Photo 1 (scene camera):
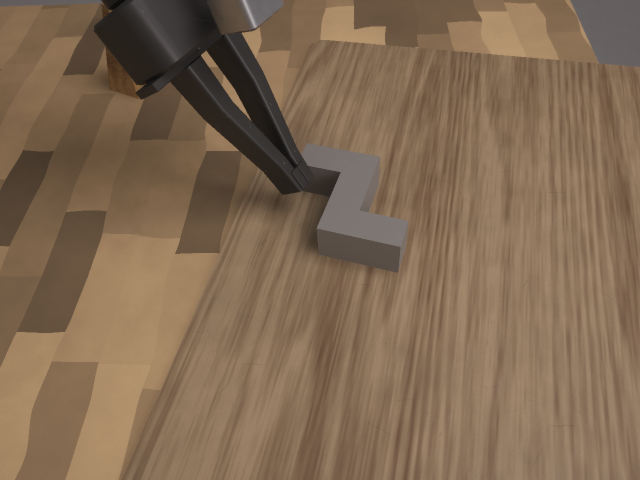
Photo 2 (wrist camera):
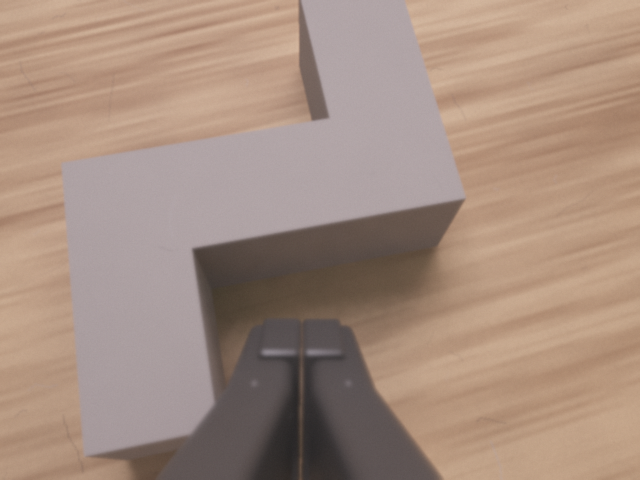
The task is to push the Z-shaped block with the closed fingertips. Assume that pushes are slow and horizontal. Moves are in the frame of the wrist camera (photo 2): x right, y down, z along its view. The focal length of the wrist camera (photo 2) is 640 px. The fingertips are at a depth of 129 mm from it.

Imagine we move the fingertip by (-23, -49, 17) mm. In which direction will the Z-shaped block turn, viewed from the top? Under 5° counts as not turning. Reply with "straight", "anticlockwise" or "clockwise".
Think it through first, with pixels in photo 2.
The push goes from (301, 378) to (203, 147).
In photo 2, it goes mostly up.
The center of mass is at (267, 208). Projected to the push's height, it's at (264, 190).
The push's line passes left of the center of mass.
Pushing up, left of the center of mass, turns it clockwise.
Answer: clockwise

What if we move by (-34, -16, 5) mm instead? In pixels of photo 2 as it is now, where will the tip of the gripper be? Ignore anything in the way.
(141, 295)

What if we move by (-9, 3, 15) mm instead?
(265, 375)

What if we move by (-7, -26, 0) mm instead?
(266, 250)

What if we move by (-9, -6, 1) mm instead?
(257, 348)

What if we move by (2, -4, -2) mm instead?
(309, 362)
